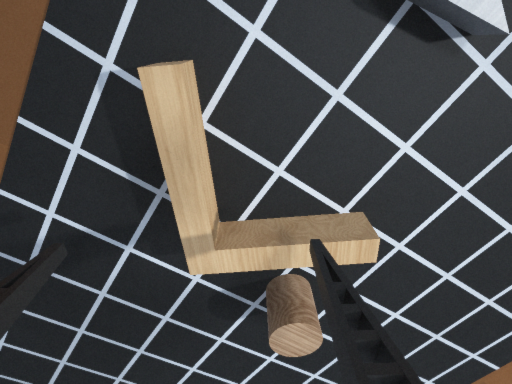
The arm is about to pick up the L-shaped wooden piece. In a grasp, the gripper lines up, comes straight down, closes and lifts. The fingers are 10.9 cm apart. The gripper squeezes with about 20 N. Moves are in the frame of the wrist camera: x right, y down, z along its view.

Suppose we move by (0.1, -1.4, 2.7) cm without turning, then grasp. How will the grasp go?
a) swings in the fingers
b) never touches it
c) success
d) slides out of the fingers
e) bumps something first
c

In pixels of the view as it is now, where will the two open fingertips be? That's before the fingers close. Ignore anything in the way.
(100, 213) and (301, 210)

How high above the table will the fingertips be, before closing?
1.6 cm
